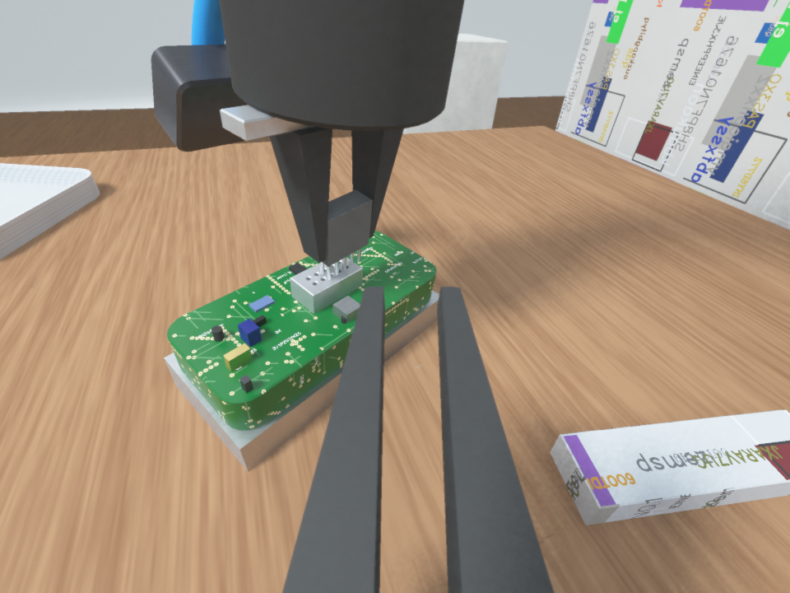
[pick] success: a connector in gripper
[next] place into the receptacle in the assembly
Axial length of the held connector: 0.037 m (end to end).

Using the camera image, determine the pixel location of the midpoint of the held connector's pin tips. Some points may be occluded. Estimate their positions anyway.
(340, 266)
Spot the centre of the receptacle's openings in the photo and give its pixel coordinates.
(327, 272)
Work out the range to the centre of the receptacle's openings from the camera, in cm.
19.5 cm
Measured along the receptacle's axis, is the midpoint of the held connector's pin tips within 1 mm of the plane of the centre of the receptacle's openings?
yes
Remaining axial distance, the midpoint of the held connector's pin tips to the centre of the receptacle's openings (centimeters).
0.10 cm
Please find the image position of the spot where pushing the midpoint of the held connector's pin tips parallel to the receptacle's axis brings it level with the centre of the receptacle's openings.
(340, 268)
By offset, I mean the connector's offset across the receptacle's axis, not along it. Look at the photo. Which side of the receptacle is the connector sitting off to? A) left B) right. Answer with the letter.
B
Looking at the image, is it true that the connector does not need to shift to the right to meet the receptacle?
Yes
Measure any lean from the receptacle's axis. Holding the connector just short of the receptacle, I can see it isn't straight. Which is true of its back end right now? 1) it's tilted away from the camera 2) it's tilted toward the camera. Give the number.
2
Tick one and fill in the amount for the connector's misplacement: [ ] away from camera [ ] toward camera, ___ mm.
Away from camera, 3.5 mm
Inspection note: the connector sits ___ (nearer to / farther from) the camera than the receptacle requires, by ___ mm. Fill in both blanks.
Farther from, 3.5 mm
